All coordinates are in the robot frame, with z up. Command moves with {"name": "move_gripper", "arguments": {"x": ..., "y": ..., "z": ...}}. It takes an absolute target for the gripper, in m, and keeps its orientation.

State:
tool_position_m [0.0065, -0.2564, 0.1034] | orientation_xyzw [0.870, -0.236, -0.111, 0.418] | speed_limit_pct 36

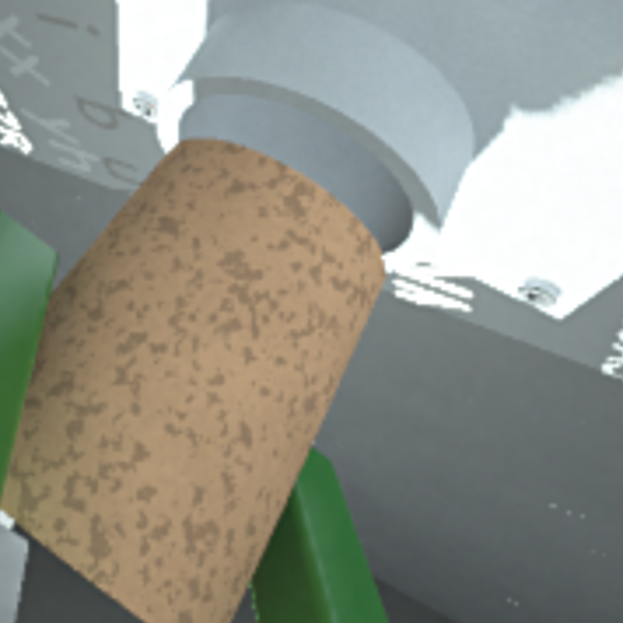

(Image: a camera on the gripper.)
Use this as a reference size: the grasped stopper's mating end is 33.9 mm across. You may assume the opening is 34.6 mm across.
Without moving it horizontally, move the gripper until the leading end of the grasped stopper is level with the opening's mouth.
{"name": "move_gripper", "arguments": {"x": 0.0065, "y": -0.2564, "z": 0.0953}}
